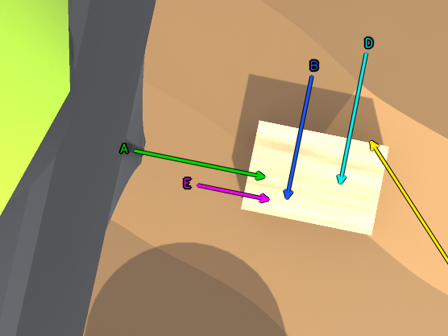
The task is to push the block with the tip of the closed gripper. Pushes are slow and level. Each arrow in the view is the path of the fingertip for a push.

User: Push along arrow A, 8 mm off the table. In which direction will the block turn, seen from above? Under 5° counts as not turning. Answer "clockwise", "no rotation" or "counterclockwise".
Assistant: no rotation
